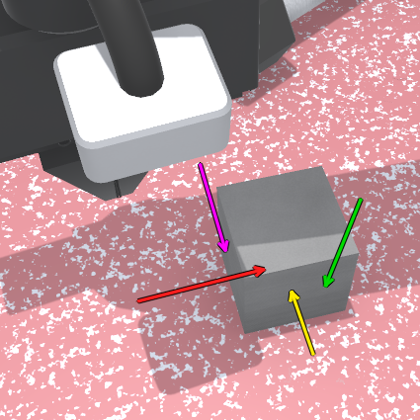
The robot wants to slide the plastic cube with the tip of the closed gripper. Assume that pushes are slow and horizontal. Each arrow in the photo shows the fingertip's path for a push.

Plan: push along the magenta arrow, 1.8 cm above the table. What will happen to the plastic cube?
It slides, and turns counterclockwise by about 15° (seen from above).
